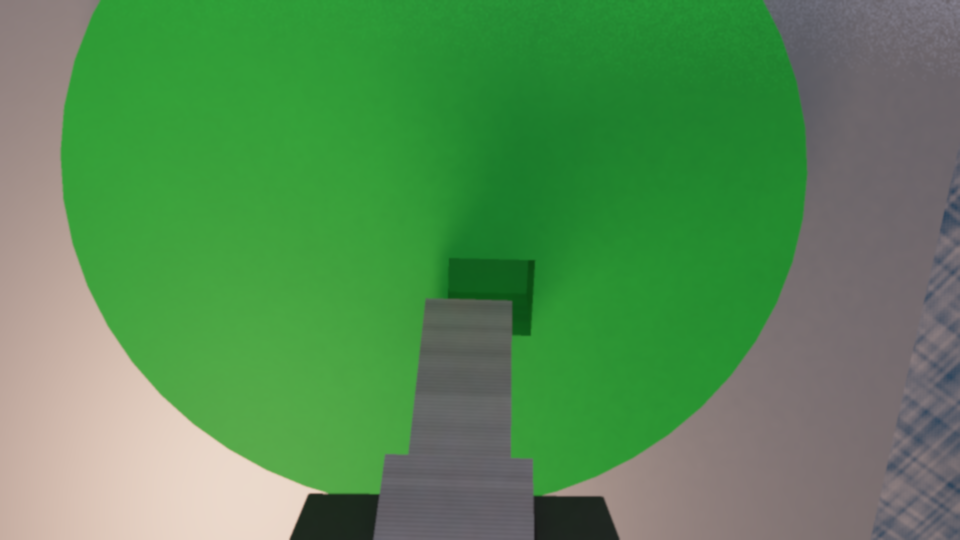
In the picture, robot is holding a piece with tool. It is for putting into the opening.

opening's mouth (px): (490, 297)
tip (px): (468, 333)
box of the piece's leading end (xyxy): [425, 298, 511, 367]
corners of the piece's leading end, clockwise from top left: (425, 298), (511, 300), (509, 367), (426, 365)
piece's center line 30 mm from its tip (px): (458, 506)
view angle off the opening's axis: 27°
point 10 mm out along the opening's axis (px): (492, 334)
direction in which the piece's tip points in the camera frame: [0.02, -0.57, 0.82]
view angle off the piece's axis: 38°
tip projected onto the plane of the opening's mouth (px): (468, 316)
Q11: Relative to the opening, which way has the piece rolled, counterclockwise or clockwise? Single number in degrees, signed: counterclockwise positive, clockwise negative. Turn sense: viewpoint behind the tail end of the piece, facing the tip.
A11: +1
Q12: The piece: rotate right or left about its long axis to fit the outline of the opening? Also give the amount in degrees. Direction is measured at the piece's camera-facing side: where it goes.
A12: right, 1°
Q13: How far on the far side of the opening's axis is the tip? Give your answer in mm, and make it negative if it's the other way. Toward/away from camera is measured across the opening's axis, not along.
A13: +2.8
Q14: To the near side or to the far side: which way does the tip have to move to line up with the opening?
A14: near side
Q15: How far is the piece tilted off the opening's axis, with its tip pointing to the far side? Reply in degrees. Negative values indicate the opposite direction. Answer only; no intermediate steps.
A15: -9
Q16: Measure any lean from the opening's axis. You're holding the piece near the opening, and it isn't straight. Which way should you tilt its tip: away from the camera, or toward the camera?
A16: away
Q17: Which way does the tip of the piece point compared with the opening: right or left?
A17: Right
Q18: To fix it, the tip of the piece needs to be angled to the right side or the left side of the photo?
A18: It needs to be angled to the left side.
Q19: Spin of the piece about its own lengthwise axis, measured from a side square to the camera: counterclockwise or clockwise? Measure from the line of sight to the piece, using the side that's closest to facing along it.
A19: counterclockwise
